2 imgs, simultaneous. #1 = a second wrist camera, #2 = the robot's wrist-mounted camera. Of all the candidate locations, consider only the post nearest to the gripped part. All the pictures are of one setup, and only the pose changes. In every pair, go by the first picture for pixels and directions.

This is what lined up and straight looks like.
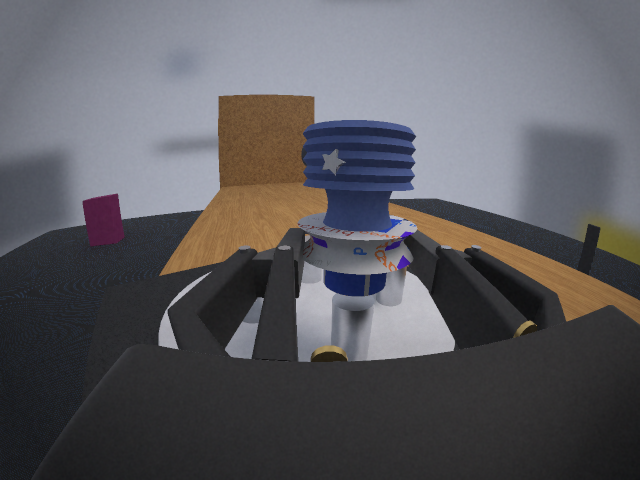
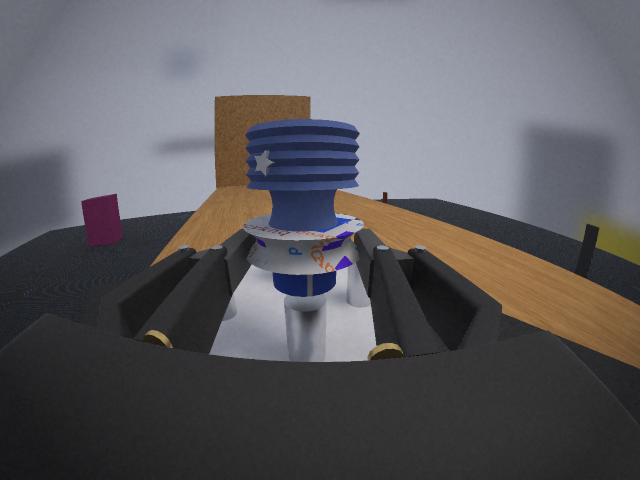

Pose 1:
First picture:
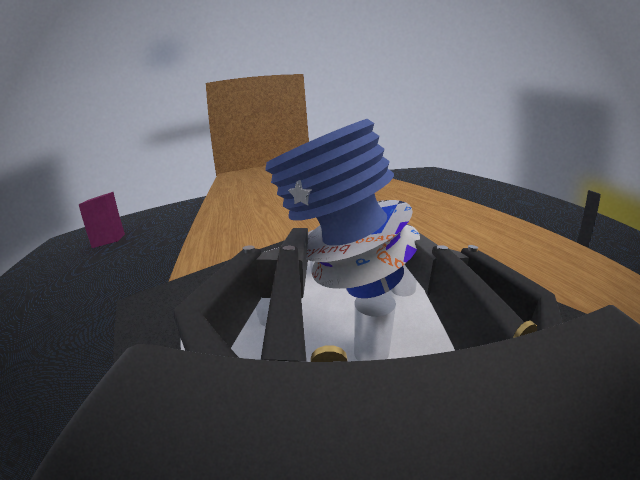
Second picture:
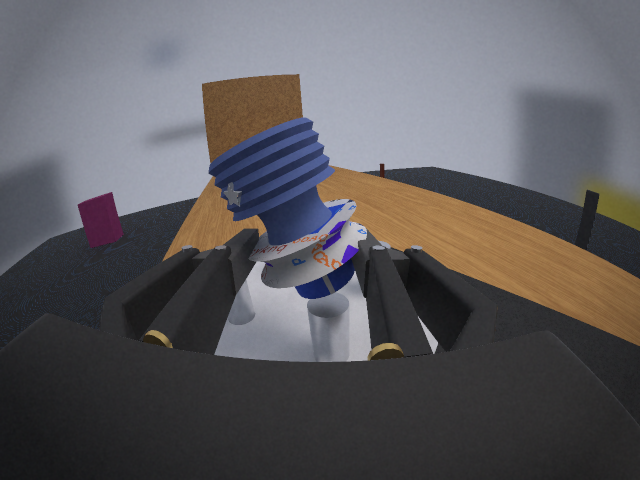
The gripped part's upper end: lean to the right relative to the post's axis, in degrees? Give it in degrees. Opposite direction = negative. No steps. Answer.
-19

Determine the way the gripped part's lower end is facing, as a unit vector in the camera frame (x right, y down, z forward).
[0.40, 0.84, 0.35]

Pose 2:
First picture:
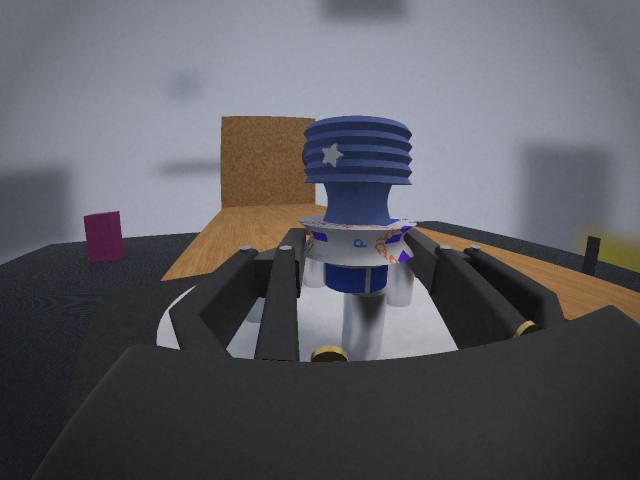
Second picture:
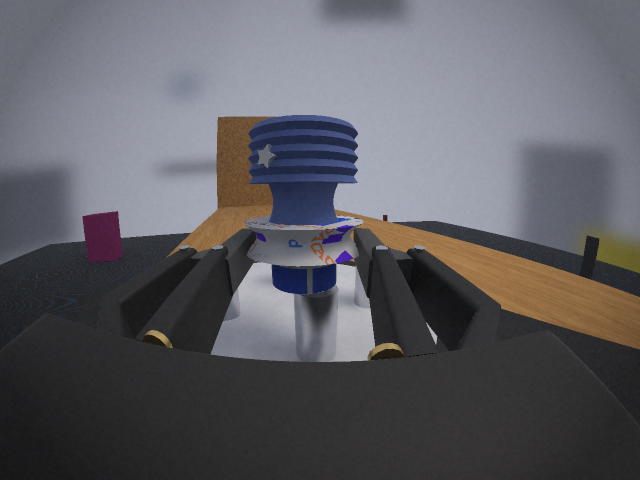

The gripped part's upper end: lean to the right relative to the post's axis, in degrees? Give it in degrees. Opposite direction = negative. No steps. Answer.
0

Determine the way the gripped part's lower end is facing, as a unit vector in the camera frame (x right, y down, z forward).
[0.00, 0.98, 0.20]

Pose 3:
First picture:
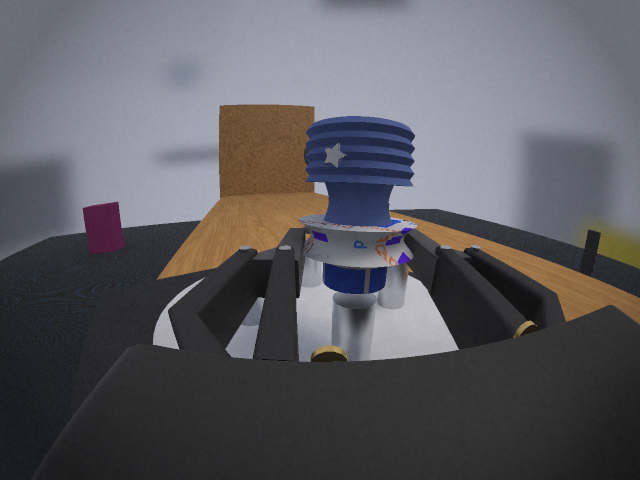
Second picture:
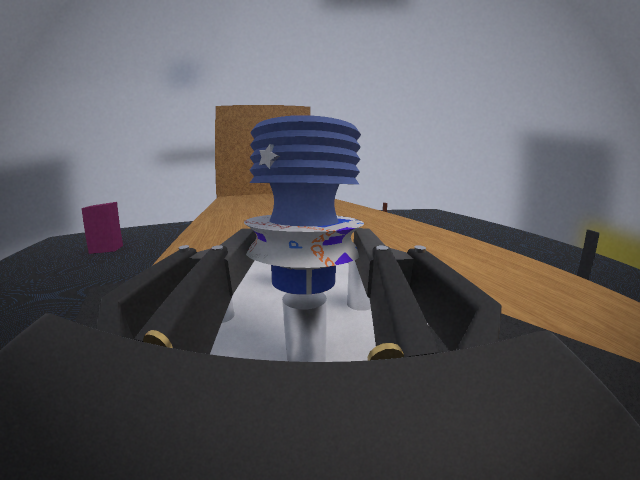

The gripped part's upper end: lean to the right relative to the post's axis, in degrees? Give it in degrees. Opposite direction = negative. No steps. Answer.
+1

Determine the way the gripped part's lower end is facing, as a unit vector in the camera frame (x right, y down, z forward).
[-0.02, 0.98, 0.22]
